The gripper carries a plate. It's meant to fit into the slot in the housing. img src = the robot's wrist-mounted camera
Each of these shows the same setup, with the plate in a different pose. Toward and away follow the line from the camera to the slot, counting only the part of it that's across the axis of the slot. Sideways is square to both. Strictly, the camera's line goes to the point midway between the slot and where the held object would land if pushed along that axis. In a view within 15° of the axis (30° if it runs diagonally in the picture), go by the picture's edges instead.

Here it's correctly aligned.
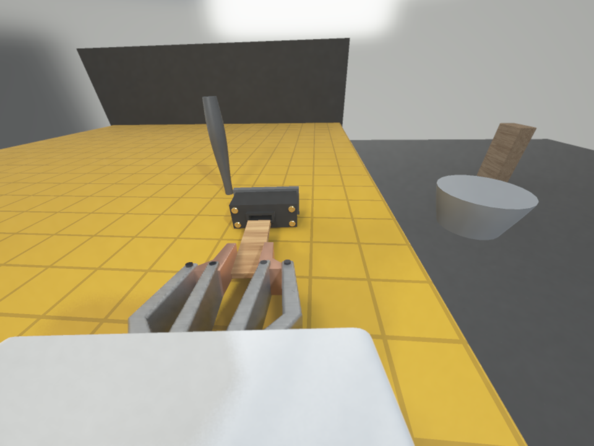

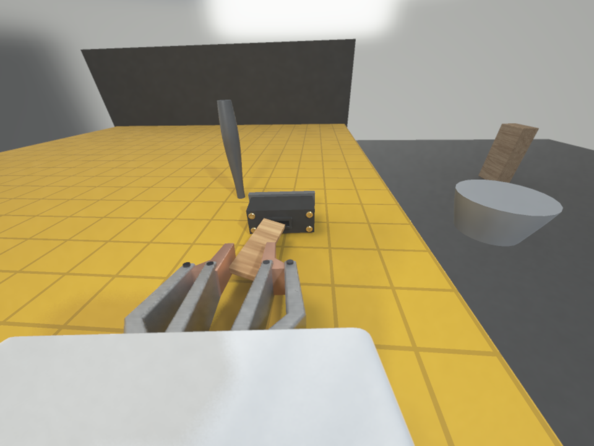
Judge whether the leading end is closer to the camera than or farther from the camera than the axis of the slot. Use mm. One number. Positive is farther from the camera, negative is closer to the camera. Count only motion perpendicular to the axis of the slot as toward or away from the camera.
-2.6

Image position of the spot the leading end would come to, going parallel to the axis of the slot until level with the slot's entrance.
(274, 221)

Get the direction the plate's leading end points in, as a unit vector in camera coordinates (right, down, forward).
[0.24, -0.52, 0.82]

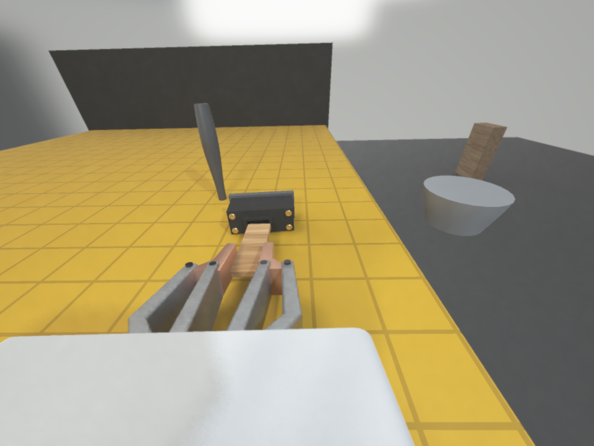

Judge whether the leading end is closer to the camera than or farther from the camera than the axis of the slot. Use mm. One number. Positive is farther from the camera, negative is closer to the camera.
-2.7

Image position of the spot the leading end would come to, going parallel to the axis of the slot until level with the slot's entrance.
(260, 221)

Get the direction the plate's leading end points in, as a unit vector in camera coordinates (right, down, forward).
[-0.02, -0.47, 0.88]

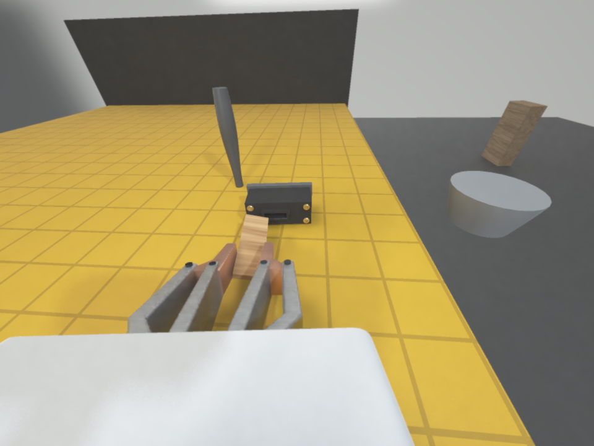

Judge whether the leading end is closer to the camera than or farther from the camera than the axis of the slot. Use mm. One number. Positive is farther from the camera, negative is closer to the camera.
-2.6

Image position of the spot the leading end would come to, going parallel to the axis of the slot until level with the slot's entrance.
(258, 211)

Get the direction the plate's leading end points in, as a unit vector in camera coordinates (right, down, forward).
[-0.05, -0.63, 0.77]

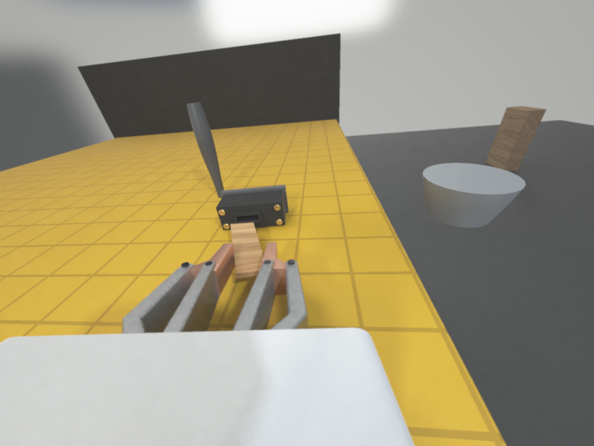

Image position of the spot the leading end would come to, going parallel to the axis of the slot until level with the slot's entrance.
(244, 218)

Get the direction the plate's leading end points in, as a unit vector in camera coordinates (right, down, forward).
[-0.31, -0.49, 0.82]
